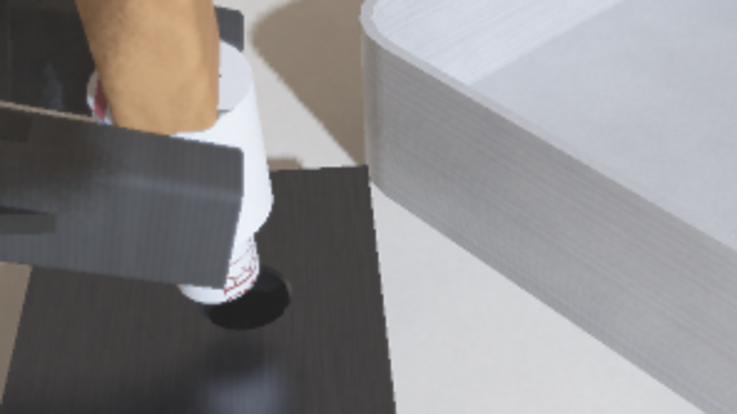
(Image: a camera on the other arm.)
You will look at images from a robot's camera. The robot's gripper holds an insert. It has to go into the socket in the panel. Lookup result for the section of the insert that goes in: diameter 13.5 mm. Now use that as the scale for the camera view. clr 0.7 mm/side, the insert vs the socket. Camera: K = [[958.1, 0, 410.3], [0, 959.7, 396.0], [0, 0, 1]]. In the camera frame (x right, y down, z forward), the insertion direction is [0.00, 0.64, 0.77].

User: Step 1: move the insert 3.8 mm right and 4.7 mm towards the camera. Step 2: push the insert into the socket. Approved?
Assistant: Not yet. That move goes the wrong way. Tilt the insert's top 3 degrees away from the camera, pivoting on its lower end. Move the insert 3.8 mm right and 4.7 mm away from the camera. Then slide it straight in.
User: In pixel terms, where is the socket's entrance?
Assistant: (245, 296)
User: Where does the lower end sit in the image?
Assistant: (217, 273)
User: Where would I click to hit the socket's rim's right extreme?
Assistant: (288, 288)
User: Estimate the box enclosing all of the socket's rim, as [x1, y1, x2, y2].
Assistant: [201, 266, 288, 327]
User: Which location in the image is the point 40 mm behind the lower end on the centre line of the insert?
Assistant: (161, 48)
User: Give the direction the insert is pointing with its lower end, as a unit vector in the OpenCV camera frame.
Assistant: [0.01, 0.60, 0.80]
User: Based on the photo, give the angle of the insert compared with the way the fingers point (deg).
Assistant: 73 degrees
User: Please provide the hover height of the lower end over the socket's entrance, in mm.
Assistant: 10.3 mm
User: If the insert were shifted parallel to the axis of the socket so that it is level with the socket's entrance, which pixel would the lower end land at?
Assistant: (226, 318)
